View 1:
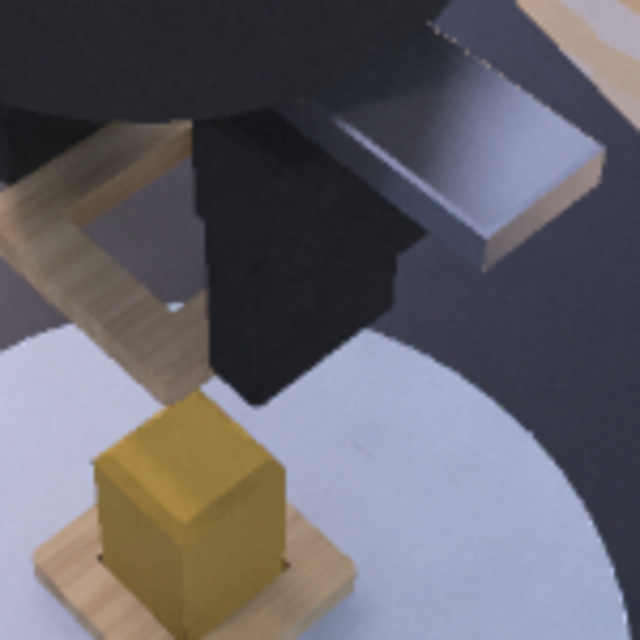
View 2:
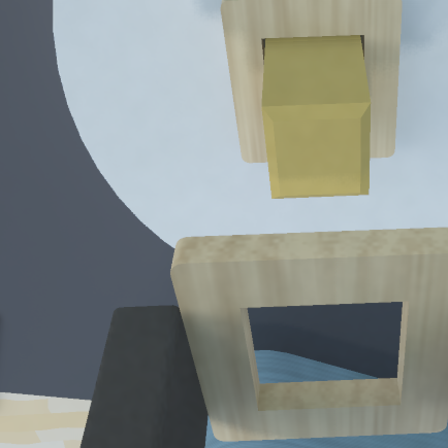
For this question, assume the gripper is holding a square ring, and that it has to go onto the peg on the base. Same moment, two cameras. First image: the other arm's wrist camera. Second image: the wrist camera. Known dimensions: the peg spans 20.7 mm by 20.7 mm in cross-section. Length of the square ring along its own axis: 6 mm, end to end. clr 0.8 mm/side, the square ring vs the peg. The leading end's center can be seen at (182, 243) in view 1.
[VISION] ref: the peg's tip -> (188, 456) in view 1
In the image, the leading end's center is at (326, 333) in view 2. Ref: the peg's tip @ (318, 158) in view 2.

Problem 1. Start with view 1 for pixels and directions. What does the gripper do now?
It's lined up and straight, so slide it straight on.
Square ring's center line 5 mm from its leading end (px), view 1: (181, 218)
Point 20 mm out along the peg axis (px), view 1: (185, 377)
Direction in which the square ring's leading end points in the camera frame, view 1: [0.02, 0.67, 0.74]
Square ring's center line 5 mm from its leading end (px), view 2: (327, 357)
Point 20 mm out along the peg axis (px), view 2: (321, 220)
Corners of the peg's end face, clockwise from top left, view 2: (272, 121), (360, 118), (360, 192), (280, 196)
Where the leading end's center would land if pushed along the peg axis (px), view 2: (318, 155)
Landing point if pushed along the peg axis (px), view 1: (191, 453)
